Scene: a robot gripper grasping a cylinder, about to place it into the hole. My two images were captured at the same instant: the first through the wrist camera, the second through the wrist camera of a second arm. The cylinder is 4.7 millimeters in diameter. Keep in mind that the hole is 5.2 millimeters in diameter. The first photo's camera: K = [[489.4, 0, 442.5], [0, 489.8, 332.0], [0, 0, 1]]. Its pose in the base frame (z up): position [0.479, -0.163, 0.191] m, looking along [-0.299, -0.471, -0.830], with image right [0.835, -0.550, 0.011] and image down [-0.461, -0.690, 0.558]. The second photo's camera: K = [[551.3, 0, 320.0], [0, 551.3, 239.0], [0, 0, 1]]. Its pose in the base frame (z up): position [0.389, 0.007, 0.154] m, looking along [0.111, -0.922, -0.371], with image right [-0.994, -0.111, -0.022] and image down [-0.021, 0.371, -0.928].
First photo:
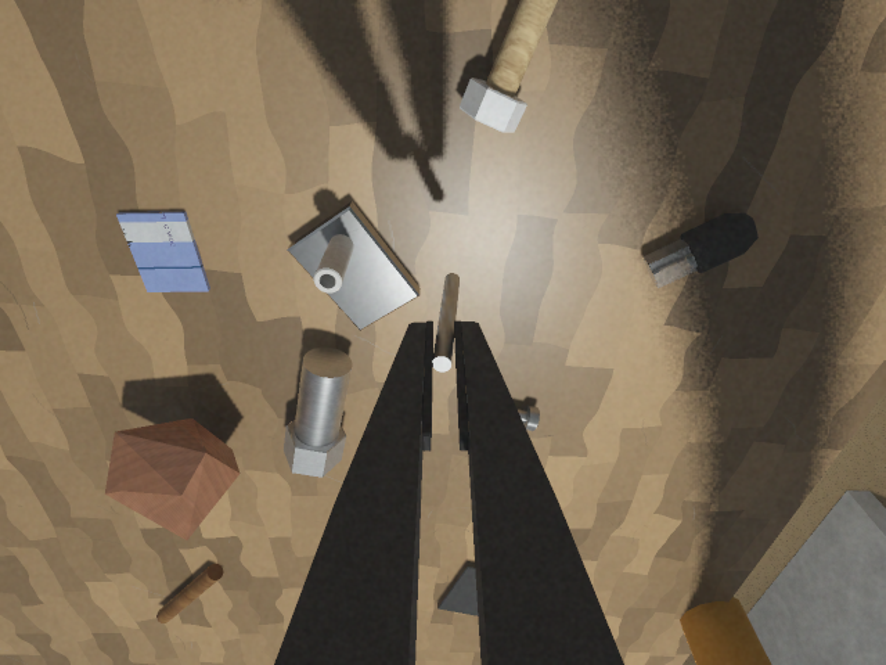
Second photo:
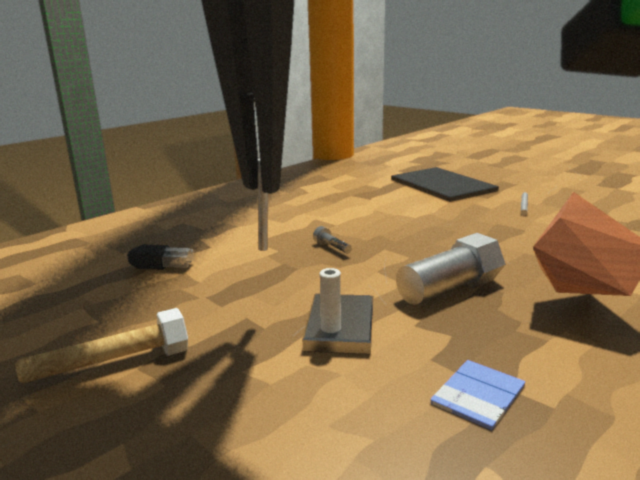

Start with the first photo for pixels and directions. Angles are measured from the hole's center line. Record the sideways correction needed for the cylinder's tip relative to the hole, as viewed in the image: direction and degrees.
Left, 5°
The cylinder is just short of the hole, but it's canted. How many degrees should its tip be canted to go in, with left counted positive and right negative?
+5°
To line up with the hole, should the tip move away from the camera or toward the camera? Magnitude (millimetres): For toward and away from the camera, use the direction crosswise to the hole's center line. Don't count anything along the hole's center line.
9 mm away
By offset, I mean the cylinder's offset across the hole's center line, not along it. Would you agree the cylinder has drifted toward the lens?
Yes
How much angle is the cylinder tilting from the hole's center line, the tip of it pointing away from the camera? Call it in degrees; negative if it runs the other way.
-1
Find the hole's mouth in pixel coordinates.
(327, 281)
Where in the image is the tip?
(452, 279)
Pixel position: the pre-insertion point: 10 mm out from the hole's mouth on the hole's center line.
(321, 297)
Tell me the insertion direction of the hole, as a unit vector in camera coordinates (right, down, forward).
[-0.01, -0.56, 0.83]
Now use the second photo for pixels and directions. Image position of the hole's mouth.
(330, 272)
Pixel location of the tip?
(262, 248)
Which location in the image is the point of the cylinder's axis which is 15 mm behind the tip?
(263, 219)
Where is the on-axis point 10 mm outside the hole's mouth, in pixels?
(329, 250)
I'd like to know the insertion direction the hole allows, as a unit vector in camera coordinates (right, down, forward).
[0.02, 0.93, 0.37]
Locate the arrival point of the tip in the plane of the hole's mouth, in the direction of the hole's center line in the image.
(263, 251)
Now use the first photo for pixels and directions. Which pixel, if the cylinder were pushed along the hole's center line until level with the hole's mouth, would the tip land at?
(452, 277)
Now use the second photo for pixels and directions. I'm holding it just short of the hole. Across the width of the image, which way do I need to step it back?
To the right.
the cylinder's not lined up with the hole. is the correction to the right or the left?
to the right
